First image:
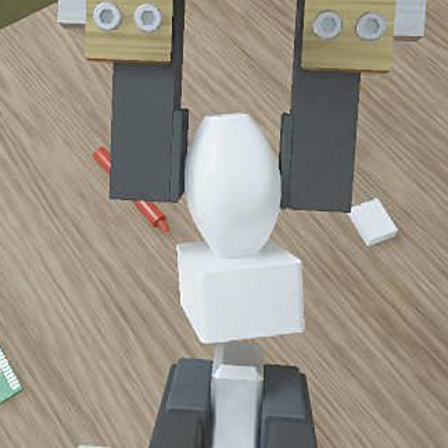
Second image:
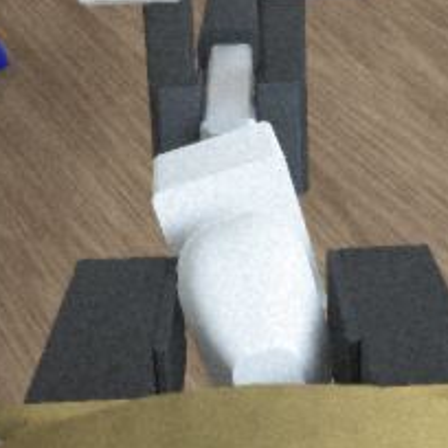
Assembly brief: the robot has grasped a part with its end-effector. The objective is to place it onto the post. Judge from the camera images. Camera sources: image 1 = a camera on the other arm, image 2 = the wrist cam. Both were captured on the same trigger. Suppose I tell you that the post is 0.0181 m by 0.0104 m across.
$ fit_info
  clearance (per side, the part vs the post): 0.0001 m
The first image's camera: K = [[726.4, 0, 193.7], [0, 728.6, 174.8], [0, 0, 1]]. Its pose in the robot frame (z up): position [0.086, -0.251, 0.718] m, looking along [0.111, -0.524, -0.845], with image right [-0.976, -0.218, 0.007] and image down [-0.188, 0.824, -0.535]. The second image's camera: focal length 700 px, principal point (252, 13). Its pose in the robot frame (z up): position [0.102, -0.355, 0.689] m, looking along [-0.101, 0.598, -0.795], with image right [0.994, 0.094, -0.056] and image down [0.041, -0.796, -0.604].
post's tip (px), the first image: (238, 353)
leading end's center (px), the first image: (238, 316)
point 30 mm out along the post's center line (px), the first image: (246, 211)
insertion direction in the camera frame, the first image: [-0.04, 0.99, 0.12]
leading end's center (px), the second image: (234, 209)
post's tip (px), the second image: (230, 169)
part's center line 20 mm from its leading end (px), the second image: (248, 275)
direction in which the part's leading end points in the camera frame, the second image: [-0.13, -0.22, 0.97]
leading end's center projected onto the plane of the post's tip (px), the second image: (234, 192)
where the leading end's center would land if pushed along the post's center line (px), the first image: (236, 345)
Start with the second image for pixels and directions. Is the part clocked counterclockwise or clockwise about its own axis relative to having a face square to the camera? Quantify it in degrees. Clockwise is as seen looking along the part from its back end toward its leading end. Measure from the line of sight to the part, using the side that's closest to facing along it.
counterclockwise, 5.7 degrees
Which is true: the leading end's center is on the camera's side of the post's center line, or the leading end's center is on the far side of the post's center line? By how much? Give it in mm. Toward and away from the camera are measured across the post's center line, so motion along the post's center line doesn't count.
far side, 4.7 mm
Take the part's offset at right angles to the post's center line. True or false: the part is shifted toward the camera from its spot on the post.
False
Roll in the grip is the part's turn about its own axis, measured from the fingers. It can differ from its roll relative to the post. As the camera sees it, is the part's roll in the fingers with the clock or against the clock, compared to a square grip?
against the clock
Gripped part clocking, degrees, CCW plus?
+14.1°
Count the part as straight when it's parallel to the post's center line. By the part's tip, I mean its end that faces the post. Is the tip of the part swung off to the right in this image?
No.
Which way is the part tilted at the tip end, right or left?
Left
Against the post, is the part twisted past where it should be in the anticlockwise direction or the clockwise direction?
anticlockwise
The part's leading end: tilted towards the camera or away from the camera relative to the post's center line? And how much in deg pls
away, 0.5 degrees
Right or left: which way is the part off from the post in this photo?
It's off to the right.
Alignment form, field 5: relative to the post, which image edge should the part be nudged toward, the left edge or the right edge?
Left edge
